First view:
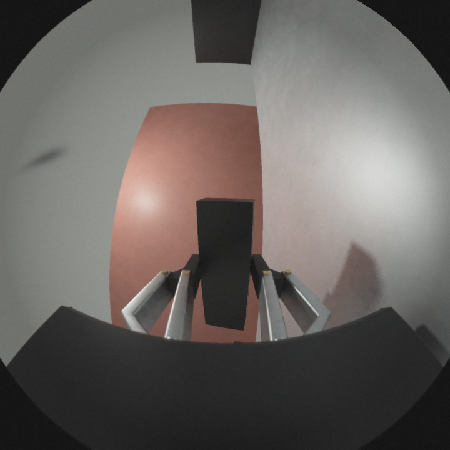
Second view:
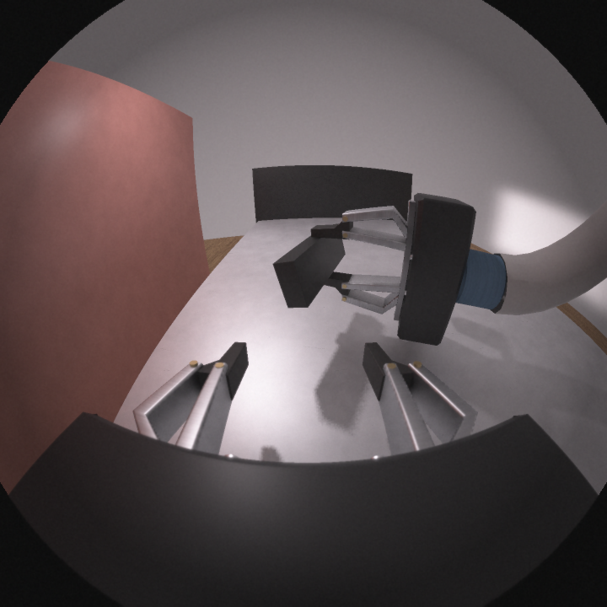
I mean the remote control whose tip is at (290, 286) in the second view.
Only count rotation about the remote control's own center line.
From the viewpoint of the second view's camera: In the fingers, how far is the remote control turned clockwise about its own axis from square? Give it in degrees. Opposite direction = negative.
-12
